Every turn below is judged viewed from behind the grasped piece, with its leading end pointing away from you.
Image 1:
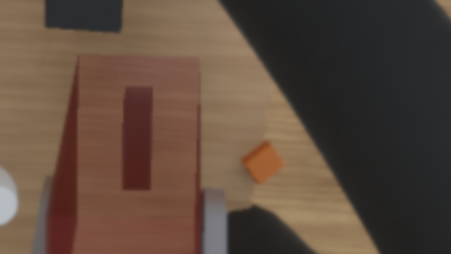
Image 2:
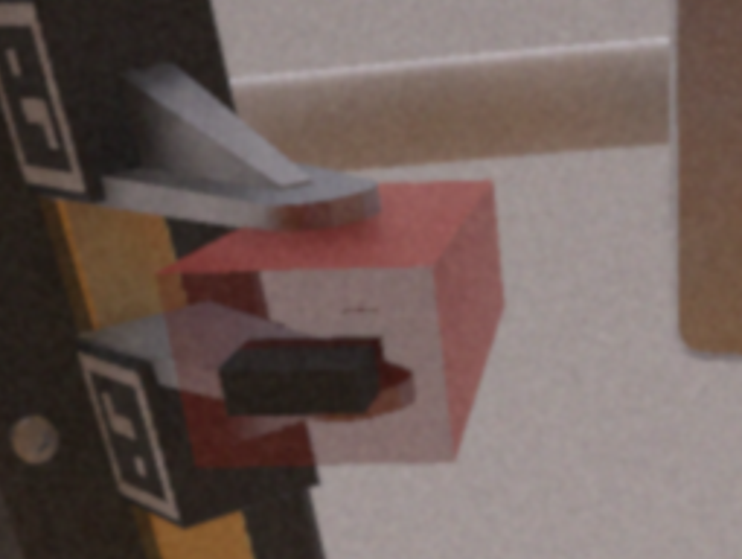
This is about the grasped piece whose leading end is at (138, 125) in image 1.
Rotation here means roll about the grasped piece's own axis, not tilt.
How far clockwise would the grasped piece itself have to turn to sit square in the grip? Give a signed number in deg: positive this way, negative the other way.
3
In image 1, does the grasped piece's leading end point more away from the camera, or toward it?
Away
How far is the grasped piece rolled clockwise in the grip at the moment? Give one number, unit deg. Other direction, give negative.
-3
